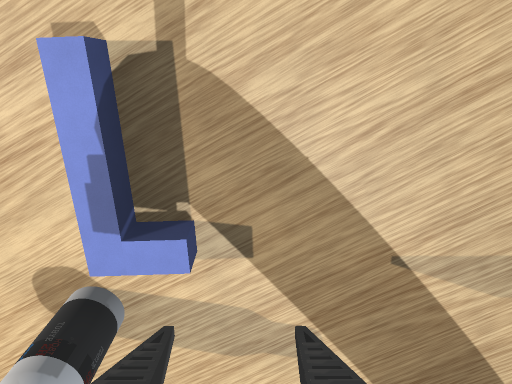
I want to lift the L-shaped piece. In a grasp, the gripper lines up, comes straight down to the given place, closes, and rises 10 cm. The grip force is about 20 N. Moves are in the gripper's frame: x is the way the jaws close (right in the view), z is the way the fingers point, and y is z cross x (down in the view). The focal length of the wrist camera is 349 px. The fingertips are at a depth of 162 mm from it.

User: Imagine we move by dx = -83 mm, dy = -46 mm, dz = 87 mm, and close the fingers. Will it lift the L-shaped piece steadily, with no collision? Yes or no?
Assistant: Yes
